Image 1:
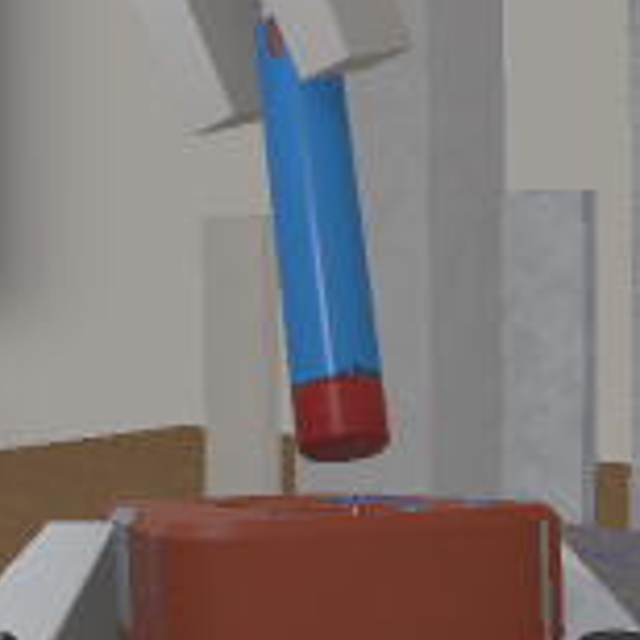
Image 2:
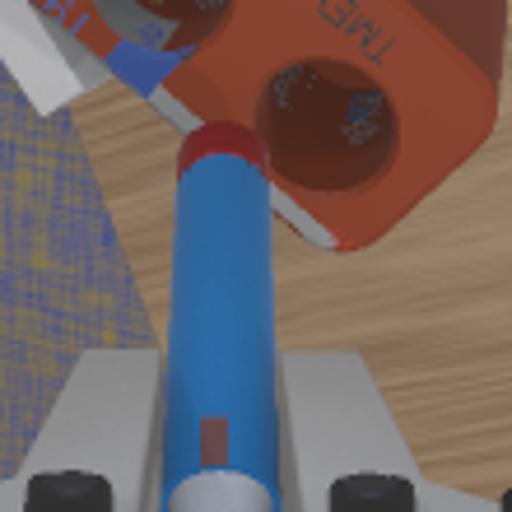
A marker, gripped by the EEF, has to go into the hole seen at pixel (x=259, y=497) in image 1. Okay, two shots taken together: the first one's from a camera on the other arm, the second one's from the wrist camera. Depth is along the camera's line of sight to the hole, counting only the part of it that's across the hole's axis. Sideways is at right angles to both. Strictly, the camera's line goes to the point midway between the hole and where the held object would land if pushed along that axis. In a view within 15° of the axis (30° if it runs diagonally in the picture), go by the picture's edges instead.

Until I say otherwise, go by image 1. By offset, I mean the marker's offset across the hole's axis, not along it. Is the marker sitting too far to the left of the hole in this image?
No
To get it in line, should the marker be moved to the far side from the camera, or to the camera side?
To the far side from the camera, 6 mm.
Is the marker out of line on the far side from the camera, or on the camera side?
On the camera side, 6 mm.
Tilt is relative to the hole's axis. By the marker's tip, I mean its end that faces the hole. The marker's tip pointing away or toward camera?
toward
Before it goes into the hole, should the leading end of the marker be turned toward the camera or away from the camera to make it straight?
away
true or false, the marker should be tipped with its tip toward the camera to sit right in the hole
false
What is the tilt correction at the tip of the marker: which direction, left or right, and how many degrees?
Left, 4°
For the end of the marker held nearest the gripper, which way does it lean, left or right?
left
